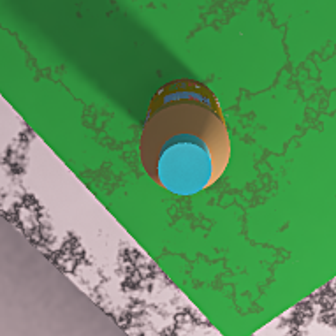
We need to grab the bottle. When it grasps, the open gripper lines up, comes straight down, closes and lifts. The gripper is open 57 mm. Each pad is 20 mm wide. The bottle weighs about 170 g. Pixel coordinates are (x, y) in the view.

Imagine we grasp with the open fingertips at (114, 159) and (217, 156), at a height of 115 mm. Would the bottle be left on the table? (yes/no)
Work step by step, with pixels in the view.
Way in: clear.
The fingers overlap it by 22 mm from their tips.
Width at the pads: 31 mm
Once gripped, the pads press on it head-on.
Weight: about 170 g
Center of mass: (184, 134), 0 mm horizontally from the middle of where it's gripped
The pads can hold that.
Answer: no
